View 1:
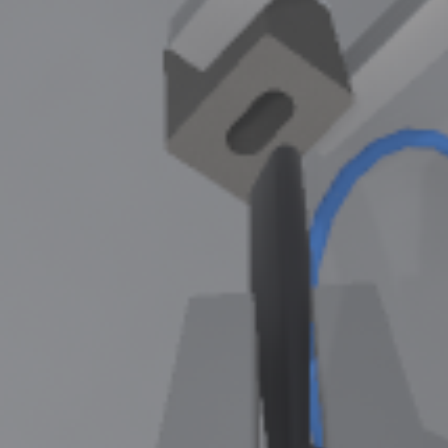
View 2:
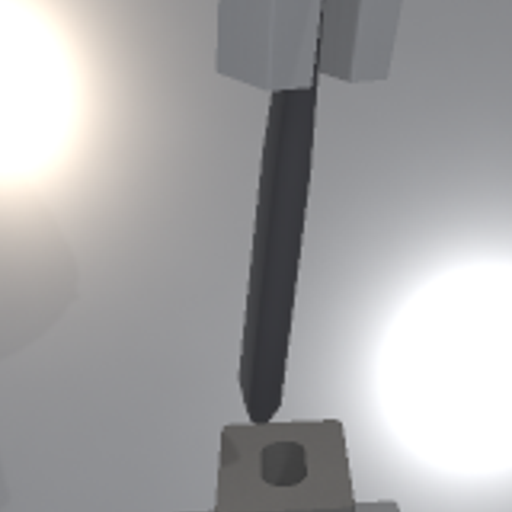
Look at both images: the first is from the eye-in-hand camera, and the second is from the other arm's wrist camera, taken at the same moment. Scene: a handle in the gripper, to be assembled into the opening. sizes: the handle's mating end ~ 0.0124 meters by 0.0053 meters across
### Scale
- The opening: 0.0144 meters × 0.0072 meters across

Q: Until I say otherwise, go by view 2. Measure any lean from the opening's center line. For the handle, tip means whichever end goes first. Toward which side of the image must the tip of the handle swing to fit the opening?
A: Right
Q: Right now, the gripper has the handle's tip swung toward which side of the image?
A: Left
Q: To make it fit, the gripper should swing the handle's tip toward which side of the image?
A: Right
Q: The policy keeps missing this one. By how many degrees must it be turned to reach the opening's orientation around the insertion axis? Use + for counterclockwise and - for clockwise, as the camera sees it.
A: -12.5°
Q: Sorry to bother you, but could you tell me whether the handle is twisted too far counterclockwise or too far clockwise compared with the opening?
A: Counterclockwise
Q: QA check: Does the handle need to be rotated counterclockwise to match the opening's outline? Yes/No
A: No
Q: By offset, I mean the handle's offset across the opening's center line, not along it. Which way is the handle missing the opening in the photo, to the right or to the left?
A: It's missing it to the left.
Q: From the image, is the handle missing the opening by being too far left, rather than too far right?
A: Yes
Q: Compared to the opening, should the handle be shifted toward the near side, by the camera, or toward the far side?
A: Toward the near side, 1.9 mm.
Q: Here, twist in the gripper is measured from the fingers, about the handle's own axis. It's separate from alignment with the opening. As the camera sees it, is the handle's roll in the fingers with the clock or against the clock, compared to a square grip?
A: with the clock
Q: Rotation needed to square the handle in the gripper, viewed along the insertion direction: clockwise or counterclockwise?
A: Counterclockwise
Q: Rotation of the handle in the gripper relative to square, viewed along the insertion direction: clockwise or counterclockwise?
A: Clockwise
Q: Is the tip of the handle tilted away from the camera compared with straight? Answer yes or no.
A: yes
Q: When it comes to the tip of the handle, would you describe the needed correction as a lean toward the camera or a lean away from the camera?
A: Toward
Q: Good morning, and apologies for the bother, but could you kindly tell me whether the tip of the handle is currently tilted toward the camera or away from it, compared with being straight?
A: Away
